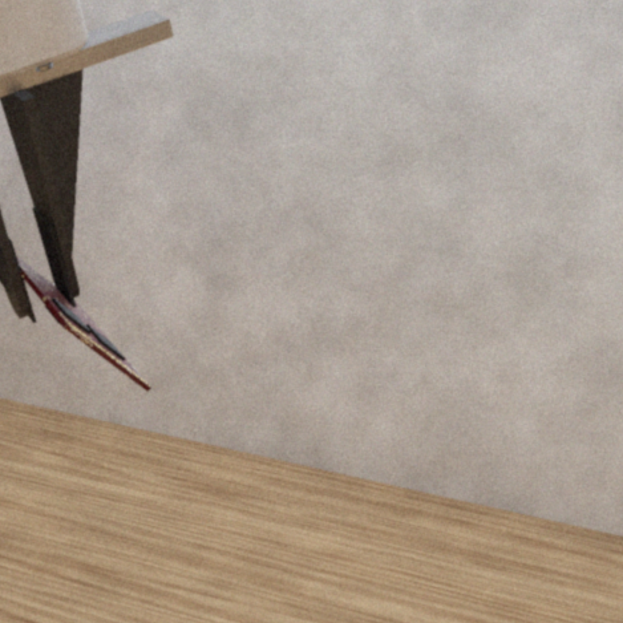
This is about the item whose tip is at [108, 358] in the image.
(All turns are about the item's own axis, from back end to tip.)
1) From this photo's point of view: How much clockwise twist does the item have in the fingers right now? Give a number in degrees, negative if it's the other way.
-32
